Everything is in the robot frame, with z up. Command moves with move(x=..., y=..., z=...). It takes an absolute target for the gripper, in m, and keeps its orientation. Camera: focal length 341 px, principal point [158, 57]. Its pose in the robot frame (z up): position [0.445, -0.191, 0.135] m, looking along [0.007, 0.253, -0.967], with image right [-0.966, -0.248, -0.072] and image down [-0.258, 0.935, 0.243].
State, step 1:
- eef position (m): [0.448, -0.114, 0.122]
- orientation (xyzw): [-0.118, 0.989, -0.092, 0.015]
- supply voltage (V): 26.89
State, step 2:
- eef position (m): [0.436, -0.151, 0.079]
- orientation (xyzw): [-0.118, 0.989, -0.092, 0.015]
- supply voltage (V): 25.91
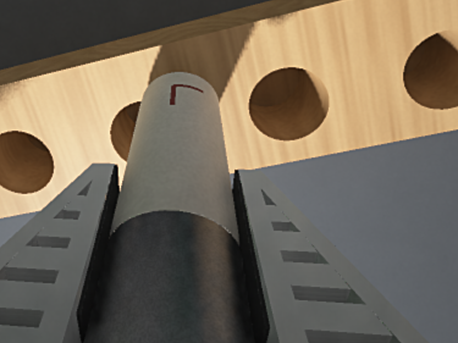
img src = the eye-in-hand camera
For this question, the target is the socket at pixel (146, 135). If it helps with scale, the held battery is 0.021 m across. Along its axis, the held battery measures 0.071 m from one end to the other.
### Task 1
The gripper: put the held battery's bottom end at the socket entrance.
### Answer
move(x=0.442, y=-0.138, z=0.075)

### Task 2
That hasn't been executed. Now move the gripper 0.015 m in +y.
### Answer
move(x=0.436, y=-0.136, z=0.079)

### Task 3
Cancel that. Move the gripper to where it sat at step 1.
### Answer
move(x=0.448, y=-0.114, z=0.122)
